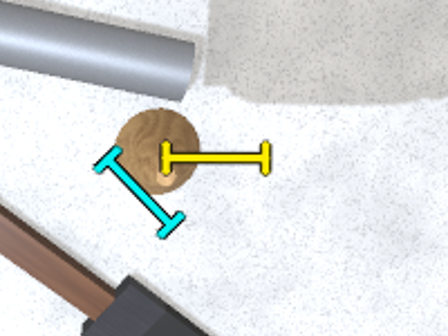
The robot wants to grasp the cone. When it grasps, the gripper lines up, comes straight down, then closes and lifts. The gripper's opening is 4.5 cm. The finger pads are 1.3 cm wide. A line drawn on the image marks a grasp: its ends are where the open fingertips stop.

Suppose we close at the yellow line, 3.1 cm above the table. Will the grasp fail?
Yes
